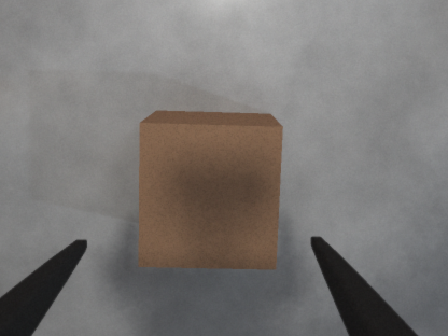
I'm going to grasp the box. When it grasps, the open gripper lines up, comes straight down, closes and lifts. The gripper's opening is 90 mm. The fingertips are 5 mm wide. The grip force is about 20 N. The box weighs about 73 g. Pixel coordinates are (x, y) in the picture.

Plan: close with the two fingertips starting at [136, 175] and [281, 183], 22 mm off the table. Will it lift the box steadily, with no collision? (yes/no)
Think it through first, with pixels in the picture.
Way in: clear.
The fingers overlap it by 25 mm from their tips.
Width at the pads: 76 mm
Once gripped, the pads press on it head-on.
Weight: about 73 g
Center of mass: [211, 183], 3 mm horizontally from the middle of where it's gripped
The pads can hold that.
Answer: yes
